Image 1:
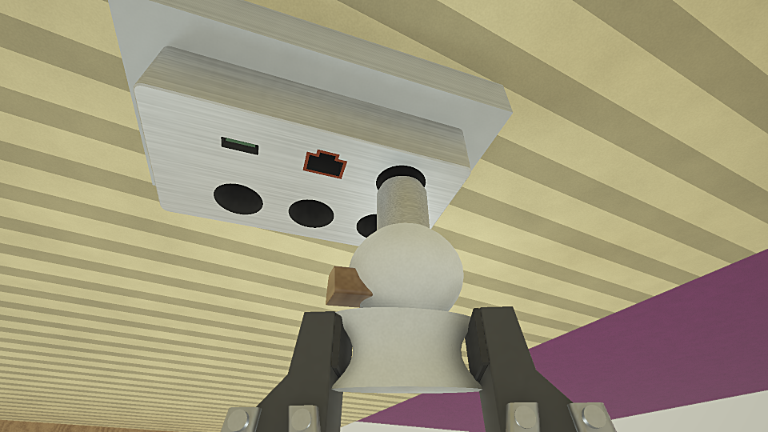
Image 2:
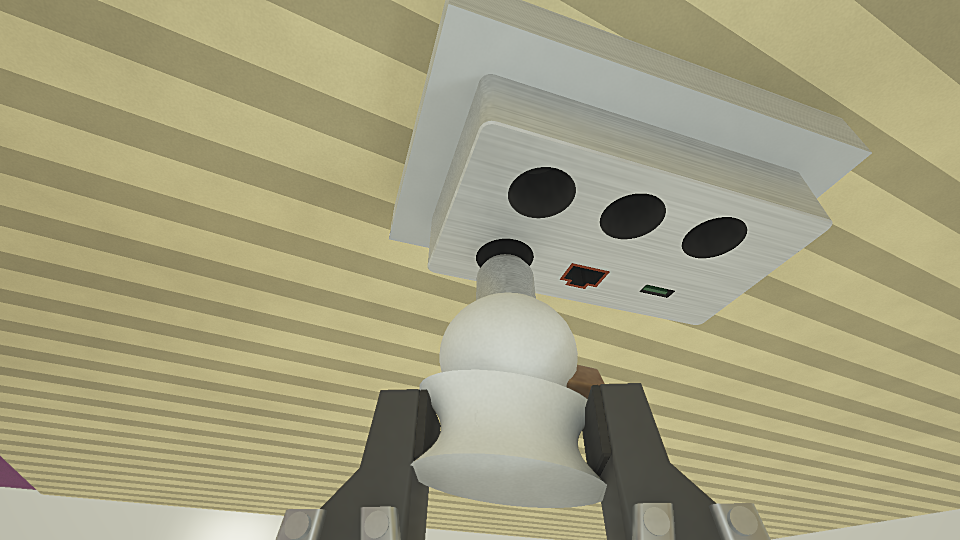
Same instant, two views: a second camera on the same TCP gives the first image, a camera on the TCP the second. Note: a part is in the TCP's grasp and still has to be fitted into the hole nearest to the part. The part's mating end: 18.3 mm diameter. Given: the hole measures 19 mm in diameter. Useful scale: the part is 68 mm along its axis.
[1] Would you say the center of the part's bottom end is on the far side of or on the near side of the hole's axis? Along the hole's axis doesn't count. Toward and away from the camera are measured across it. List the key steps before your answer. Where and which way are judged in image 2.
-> Image 2: tip at (504, 271), hole at (504, 258)
Image 1: tip at (401, 187), hole at (400, 183)
Let g be the gap along the axis, d the offset away from image 2's camera, and s the offset to the right in image 2
s ≈ -0.2 mm
In image 2 it looks 4.5 mm out along the axis: 0.76 g + 0.65 d = 4.5
In image 1 it looks 1.6 mm out along the axis: 0.72 g - 0.69 d = 1.6
Solving: g = 4.2 mm, d = 2.0 mm
So: far side
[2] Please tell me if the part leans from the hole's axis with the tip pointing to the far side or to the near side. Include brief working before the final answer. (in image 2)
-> If it were straight, the part would be seen about 52° from end-on
It's seen about 42° from end-on
Its tail end leans 52 - 42 = 10° to the near side, so its tip points to the far side
So: far side
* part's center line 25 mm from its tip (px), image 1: (404, 249)
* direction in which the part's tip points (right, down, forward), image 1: [-0.01, -0.87, 0.49]
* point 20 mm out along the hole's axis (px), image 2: (506, 308)
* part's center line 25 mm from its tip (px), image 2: (507, 330)
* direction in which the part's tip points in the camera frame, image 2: [0.02, -0.67, 0.74]
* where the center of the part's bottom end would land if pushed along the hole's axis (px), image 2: (504, 262)
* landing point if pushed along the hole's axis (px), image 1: (401, 179)
